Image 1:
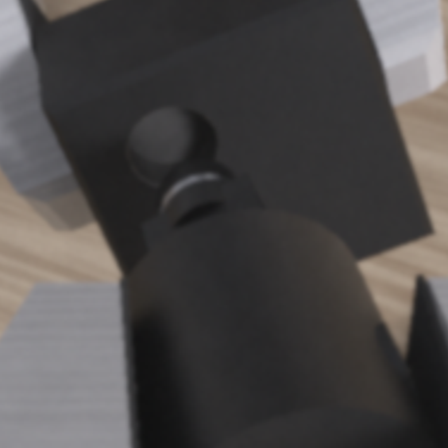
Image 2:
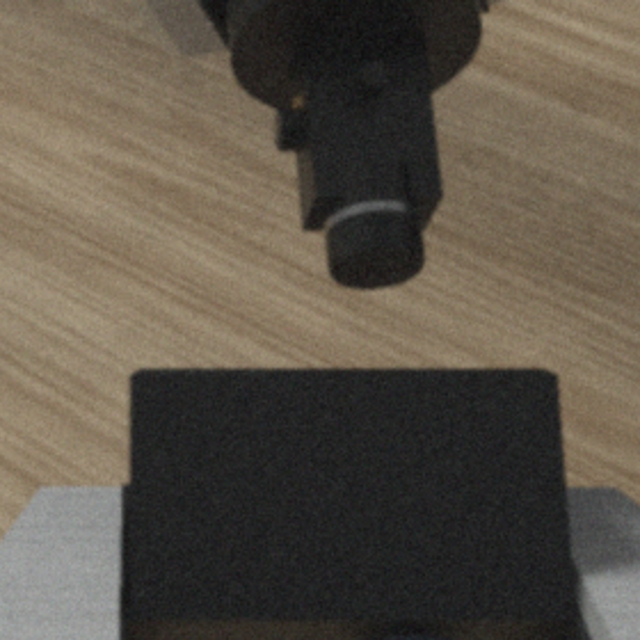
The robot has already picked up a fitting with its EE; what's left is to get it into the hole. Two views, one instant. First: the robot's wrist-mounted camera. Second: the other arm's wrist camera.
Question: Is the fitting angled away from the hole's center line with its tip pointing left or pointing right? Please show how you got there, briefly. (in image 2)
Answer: Tip at (377, 269)
20 mm back along its center line: (356, 58)
If it were straight, that would be at (367, 54)
The difference has a component of 12.1 px left
At about 11.79 px/mm, that's 12.1 / 11.79 = 1.0 mm
Its back end leans asin(1.0 / 20) = 3° that way, so its tip points right
Final answer: Right
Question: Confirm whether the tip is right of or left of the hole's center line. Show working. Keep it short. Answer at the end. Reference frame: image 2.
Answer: Tip at (377, 269), hole at (398, 405)
Gap along the axis ≈ 11.6 mm
Pushed straight in, it lands at (382, 402)
Its miss has a component of 15.3 px left
Scale that way ≈ 12.53 px/mm
Offset = 15.3 / 12.53 = 1.2 mm
Final answer: Left
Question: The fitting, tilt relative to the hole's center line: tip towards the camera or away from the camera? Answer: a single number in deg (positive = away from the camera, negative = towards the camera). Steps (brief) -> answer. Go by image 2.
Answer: Tip at (377, 269)
20 mm back along its center line: (356, 58)
If it were straight, that would be at (367, 54)
The difference has a component of 2.5 px away from the camera
At about 6.42 px/mm, that's 2.5 / 6.42 = 0.4 mm
Its back end leans asin(0.4 / 20) = 1° that way, so its tip points towards the camera
Final answer: -1
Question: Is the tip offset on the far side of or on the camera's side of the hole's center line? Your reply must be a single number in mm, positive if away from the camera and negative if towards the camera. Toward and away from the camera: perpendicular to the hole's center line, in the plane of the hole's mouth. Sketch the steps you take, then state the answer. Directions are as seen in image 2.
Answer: Image 2: tip at (377, 269), hole at (398, 405)
Image 1: tip at (197, 194), hole at (173, 148)
Let g be the gap along the axis, d the offset away from image 2's camera, and s the offset to the right in image 2
s ≈ -1.2 mm
In image 2 it looks 11.3 mm out along the axis: 0.94 g - 0.34 d = 11.3
In image 1 it looks 4.8 mm out along the axis: 0.49 g + 0.87 d = 4.8
Solving: g = 11.6 mm, d = -1.0 mm
Final answer: -1.0
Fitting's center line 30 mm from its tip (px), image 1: (261, 384)
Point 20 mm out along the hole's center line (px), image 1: (197, 253)
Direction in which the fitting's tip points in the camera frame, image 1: [-0.10, -0.58, 0.80]
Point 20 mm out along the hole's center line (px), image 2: (388, 182)
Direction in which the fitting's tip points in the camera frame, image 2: [0.05, 0.96, -0.28]
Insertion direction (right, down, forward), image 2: [0.00, 0.97, -0.26]
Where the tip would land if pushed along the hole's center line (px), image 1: (183, 136)
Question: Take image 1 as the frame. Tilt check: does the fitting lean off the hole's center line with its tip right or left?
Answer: Left
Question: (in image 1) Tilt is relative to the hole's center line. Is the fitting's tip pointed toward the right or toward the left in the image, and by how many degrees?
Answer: Toward the left, 3°
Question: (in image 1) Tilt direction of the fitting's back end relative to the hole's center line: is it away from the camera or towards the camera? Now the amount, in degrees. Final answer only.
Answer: Away, 1°
